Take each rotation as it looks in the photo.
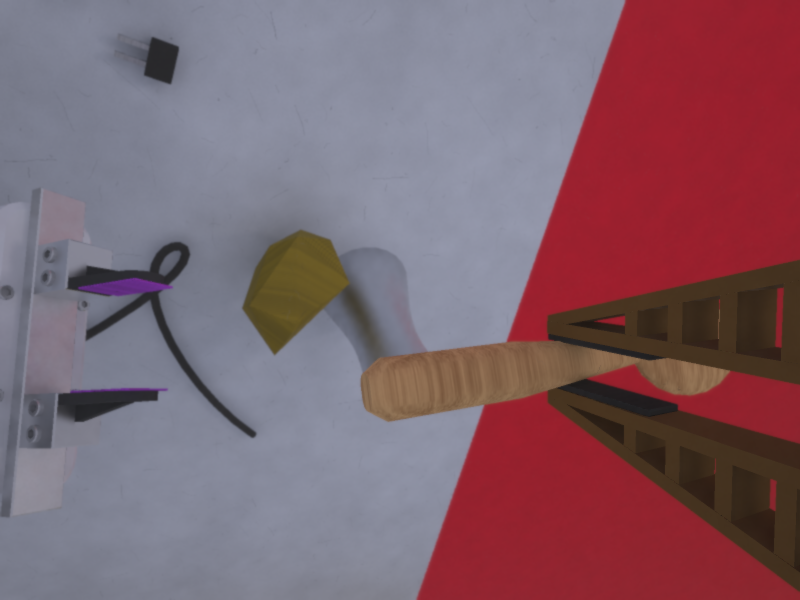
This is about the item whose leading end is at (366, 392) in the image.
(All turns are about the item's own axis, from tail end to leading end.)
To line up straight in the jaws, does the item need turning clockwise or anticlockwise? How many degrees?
15 degrees clockwise
